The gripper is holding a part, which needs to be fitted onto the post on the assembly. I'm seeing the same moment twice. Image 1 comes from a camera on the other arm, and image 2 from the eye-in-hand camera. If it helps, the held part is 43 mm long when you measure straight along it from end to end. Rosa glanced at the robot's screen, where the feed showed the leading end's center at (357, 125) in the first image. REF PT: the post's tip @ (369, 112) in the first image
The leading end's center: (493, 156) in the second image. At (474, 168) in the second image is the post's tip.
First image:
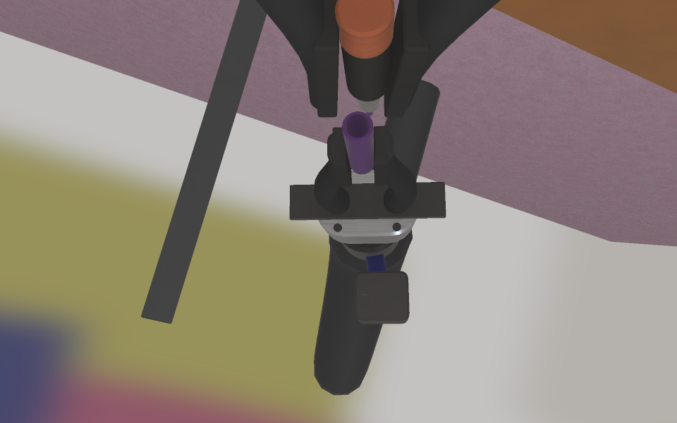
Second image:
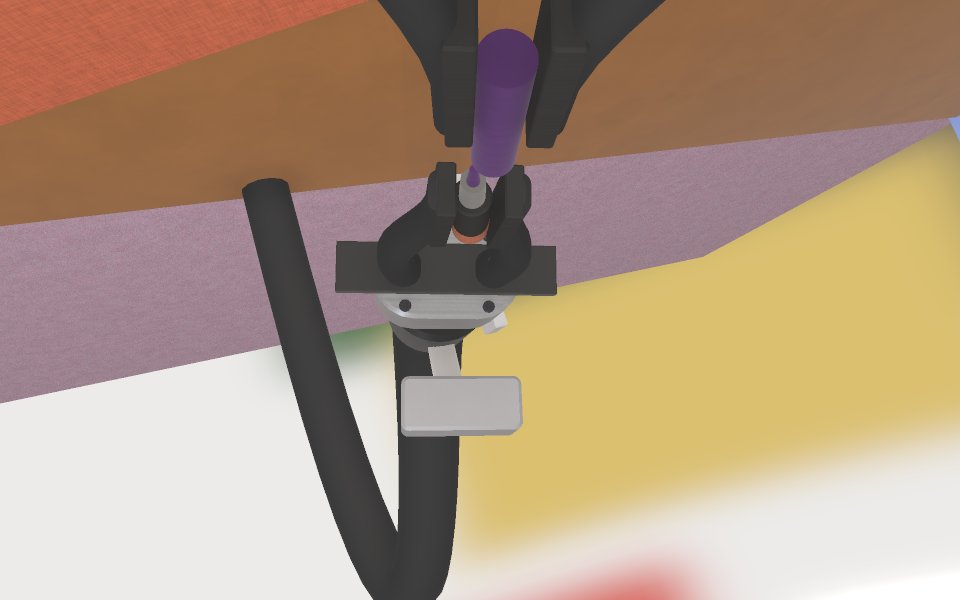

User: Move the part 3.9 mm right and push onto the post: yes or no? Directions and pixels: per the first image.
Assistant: Yes. It's already straight, so go ahead.
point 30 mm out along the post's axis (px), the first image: (370, 144)
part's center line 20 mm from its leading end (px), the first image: (359, 145)
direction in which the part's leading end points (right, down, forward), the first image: [-0.08, -0.17, -0.98]
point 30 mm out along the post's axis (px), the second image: (477, 115)
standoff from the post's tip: 9.5 mm
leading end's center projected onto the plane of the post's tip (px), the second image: (490, 170)
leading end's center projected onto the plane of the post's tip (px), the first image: (356, 114)

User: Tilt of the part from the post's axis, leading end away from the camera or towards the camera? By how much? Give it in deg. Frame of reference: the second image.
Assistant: 0.0°
